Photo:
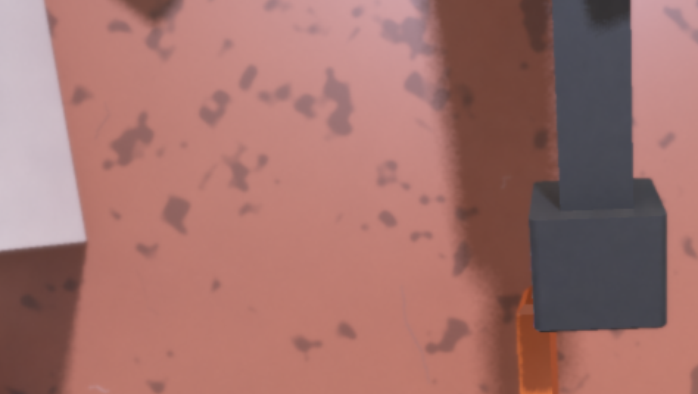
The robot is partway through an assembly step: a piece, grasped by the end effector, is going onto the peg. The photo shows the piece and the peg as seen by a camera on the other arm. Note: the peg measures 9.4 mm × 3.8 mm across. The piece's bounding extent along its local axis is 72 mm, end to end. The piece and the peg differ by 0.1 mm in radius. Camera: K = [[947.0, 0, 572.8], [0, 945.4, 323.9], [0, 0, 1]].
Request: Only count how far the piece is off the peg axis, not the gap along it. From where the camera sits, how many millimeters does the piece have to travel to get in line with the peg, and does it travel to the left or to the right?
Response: 7 mm, to the left
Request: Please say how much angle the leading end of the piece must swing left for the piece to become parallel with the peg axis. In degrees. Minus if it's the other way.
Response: 0
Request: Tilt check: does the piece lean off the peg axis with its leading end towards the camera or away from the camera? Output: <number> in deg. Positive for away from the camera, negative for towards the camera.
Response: 1
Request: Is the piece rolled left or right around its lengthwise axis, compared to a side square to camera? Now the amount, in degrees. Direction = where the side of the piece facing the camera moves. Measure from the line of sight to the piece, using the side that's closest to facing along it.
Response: right, 2°
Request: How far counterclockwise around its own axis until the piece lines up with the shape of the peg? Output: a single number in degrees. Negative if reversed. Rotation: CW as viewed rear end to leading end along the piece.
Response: -4
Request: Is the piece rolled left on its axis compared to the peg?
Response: no
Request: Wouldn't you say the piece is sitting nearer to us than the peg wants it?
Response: Yes
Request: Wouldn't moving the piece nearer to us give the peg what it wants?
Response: No
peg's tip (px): (535, 294)
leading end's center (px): (597, 301)
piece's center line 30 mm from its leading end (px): (590, 20)
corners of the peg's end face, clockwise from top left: (530, 285), (546, 285), (540, 304), (524, 304)
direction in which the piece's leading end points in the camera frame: [0.03, 0.94, 0.34]
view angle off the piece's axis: 71°
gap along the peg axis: 1 mm
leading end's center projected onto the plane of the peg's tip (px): (598, 309)
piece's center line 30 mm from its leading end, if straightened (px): (590, 20)
